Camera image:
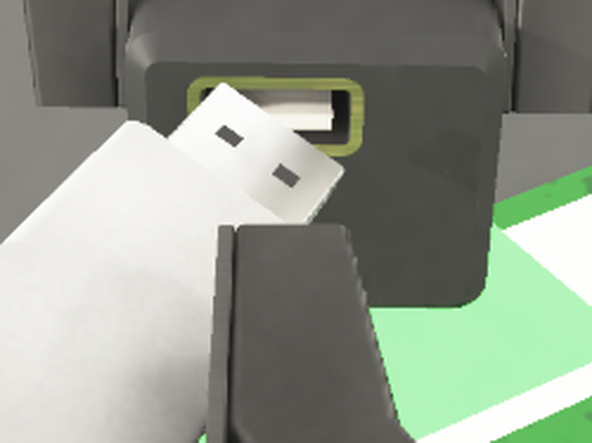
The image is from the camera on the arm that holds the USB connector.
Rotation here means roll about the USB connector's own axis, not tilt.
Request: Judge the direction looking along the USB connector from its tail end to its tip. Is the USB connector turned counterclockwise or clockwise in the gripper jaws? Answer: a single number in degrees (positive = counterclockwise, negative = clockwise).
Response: -28
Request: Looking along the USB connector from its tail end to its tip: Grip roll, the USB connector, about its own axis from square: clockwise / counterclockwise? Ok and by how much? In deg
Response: Clockwise, 28°
